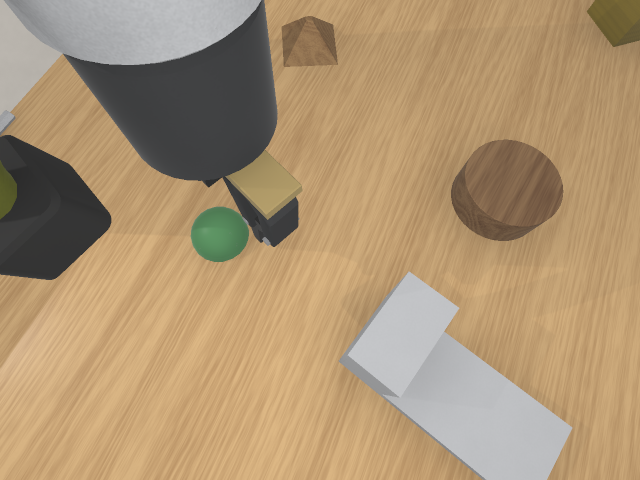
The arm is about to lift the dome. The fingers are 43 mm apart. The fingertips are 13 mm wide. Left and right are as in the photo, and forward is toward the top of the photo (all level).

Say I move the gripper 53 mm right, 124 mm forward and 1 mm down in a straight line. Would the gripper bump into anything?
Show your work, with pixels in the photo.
Path of the gripper's tip: (239, 204) to (326, 50)
Height above the table: 9 mm to 8 mm
After 108 mm, a finger hits the pyramid at (292, 49).
Answer: Yes.
